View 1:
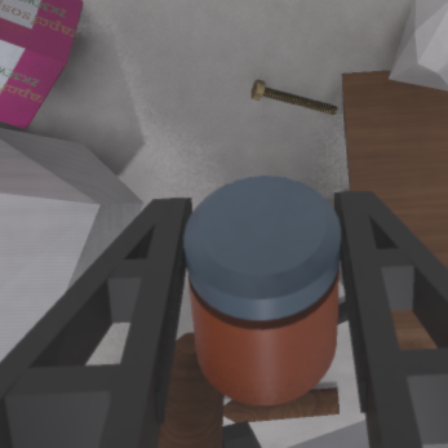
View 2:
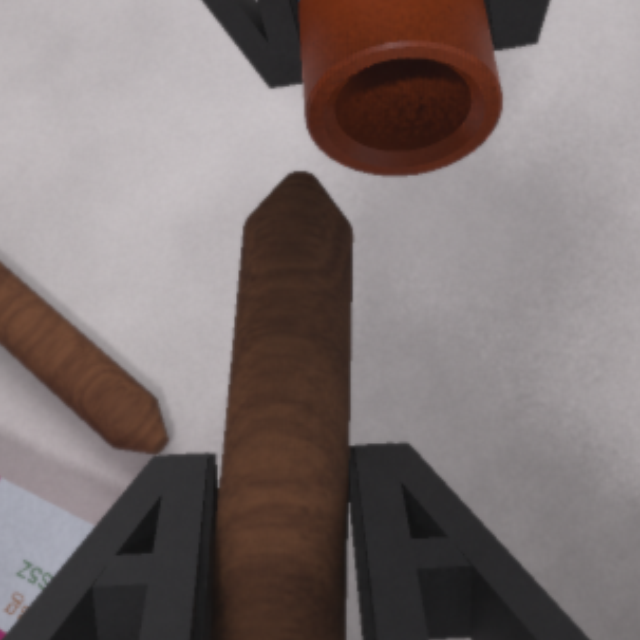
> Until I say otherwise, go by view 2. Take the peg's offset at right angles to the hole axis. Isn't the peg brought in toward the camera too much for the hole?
No
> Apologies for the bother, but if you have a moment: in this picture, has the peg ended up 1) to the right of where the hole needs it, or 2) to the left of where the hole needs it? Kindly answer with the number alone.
2
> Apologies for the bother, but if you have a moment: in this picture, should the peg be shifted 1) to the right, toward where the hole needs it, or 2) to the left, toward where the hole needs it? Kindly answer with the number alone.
1
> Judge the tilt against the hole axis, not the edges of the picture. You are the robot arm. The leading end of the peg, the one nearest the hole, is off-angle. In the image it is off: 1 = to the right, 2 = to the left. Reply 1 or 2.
1
